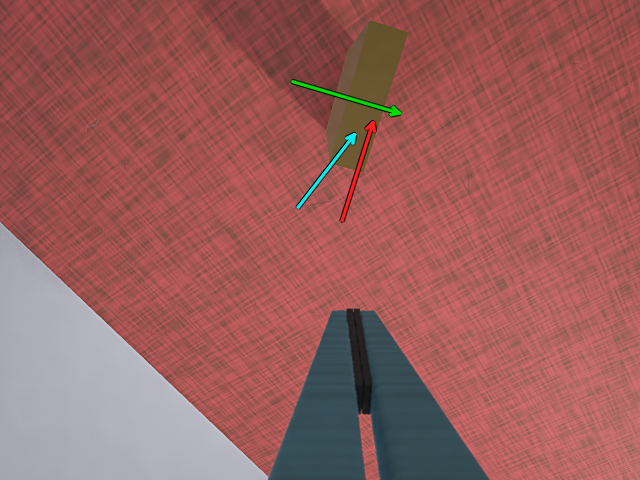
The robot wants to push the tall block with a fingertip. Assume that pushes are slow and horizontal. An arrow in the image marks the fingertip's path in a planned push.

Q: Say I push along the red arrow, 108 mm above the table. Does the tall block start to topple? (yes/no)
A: yes
